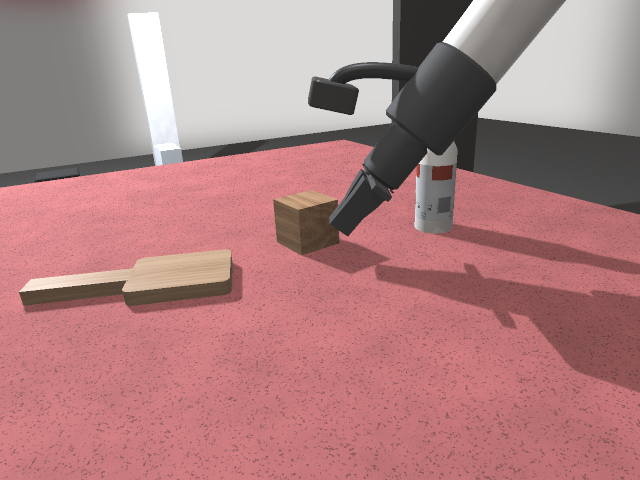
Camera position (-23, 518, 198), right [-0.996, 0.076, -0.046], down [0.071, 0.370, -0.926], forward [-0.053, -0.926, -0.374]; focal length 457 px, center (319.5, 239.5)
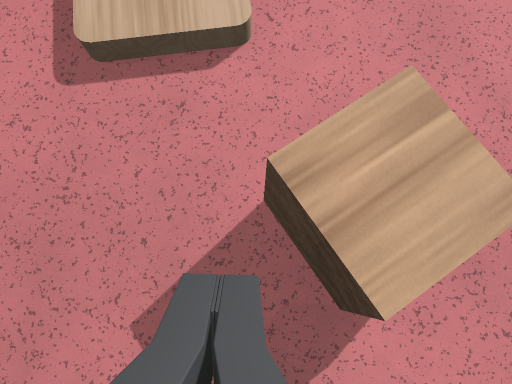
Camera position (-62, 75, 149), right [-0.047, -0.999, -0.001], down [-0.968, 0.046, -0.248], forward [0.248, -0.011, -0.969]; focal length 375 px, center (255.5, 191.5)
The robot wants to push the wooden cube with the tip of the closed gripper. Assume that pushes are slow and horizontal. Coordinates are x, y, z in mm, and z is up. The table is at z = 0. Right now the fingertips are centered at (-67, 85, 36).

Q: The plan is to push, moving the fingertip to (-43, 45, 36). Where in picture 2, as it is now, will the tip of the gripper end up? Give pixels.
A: (349, 218)

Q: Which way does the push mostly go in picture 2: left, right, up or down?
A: right

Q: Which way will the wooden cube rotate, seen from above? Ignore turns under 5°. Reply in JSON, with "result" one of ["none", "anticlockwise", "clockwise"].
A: {"result": "none"}

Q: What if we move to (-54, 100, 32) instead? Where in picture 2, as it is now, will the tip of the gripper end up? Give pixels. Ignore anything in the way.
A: (172, 263)

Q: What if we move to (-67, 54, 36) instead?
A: (328, 301)

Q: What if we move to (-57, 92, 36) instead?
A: (196, 271)

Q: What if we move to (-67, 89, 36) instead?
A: (209, 307)
